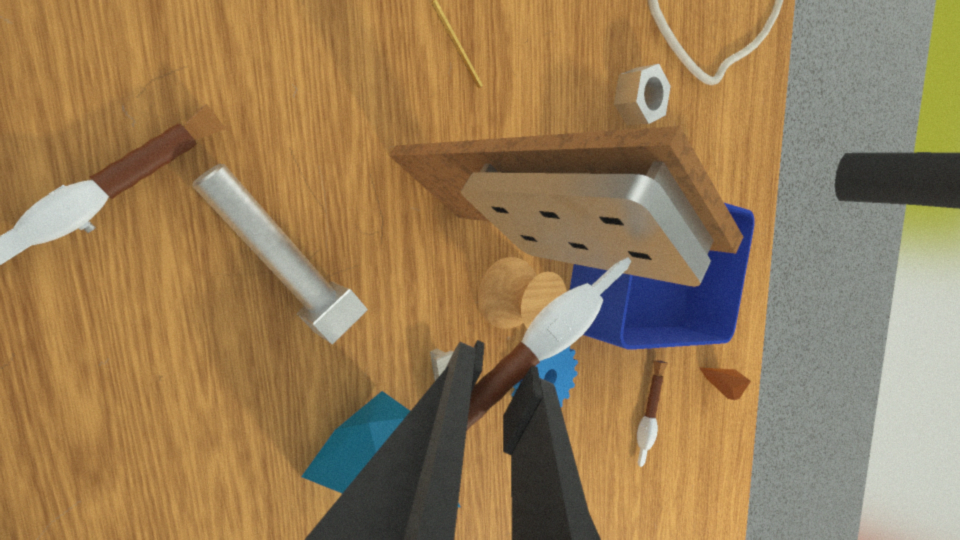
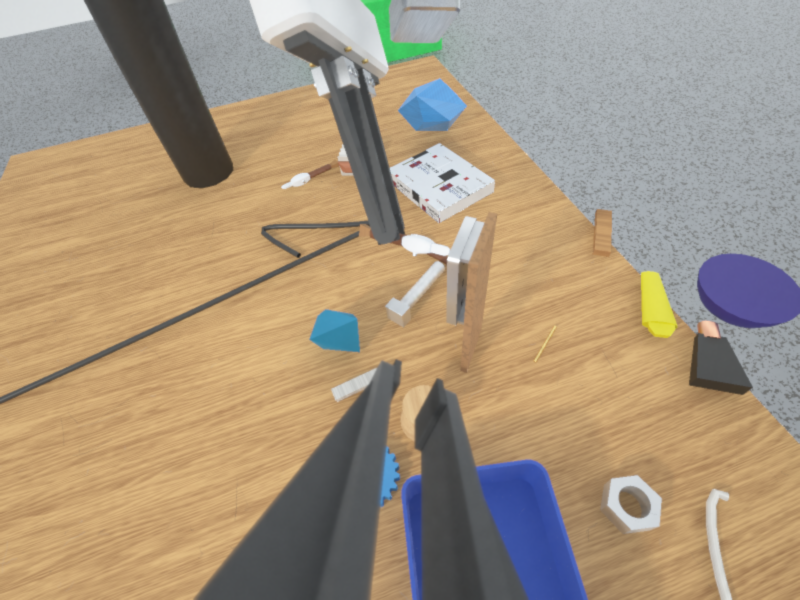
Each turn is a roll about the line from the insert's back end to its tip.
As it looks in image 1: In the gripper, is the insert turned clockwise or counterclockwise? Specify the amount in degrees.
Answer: 2° counterclockwise
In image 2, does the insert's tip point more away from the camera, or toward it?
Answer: toward
